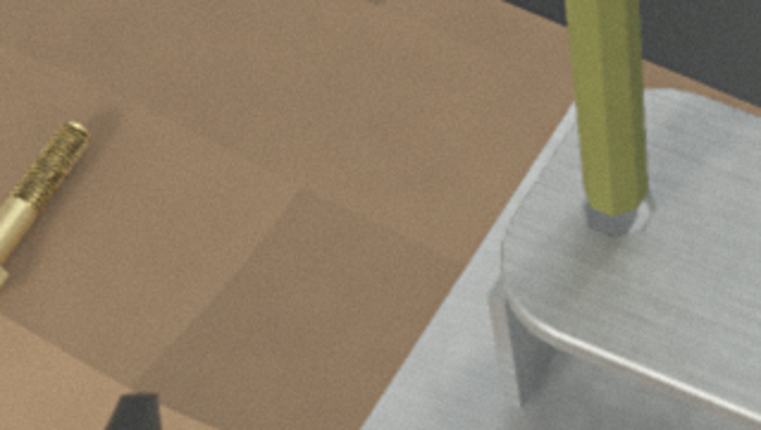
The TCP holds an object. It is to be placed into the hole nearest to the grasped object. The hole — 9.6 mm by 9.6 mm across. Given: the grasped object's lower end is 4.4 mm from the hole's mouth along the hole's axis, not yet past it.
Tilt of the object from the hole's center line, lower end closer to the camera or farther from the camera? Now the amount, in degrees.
0°
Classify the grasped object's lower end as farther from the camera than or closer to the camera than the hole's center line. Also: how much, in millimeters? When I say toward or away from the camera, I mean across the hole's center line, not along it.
0.0 mm
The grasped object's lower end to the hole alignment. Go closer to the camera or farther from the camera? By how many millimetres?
0.0 mm
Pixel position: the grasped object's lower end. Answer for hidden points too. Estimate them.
[616, 189]
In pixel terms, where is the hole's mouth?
[618, 206]
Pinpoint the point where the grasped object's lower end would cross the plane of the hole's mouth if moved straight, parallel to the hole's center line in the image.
[617, 206]
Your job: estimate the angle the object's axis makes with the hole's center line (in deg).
0°
